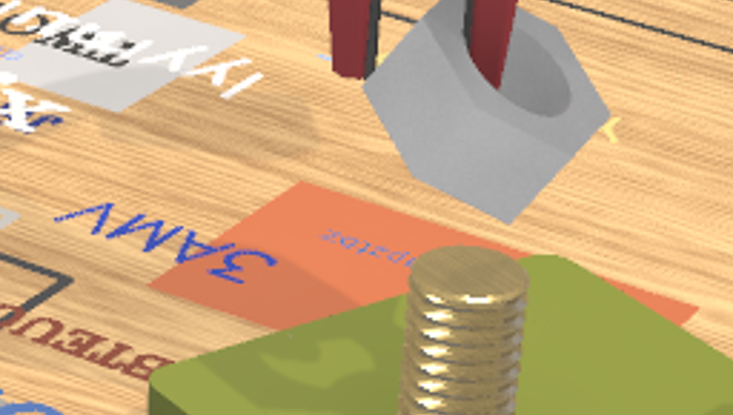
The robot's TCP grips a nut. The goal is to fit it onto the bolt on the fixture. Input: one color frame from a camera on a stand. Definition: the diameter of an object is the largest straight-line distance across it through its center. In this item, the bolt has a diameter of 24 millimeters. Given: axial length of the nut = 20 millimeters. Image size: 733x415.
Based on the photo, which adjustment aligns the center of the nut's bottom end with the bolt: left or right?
right
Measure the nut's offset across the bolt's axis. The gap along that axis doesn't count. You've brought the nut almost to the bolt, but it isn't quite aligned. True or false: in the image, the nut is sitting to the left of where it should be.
True
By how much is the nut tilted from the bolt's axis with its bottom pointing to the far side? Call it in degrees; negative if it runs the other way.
11
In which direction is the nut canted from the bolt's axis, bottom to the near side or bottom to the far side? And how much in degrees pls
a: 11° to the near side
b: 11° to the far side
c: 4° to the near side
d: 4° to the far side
b
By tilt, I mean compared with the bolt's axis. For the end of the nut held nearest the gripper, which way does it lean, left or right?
right
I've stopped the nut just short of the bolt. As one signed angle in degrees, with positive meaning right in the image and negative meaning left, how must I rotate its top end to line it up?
-31°
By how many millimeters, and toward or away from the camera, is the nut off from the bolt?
3.3 mm away from the camera.
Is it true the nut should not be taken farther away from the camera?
Yes
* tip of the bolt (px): (469, 270)
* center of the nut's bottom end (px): (455, 135)
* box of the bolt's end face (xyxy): [414, 245, 525, 297]
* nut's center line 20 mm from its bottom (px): (516, 67)
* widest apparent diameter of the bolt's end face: 111 px
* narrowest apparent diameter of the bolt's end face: 51 px
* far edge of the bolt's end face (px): (472, 245)
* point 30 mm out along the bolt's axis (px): (483, 131)
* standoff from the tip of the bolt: 27.1 mm
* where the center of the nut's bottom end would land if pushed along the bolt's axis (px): (444, 260)
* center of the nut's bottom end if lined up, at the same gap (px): (482, 145)
